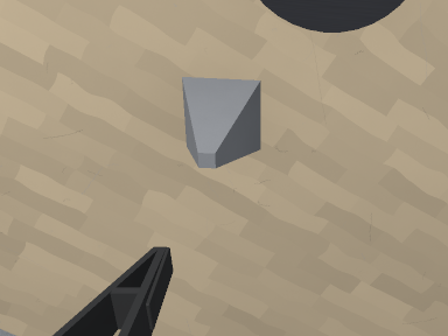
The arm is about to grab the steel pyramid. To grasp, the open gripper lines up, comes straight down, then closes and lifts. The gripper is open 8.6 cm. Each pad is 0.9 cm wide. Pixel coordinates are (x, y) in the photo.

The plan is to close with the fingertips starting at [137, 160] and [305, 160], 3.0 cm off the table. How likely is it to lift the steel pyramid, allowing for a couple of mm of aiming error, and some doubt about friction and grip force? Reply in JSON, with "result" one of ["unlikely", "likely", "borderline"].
{"result": "likely"}
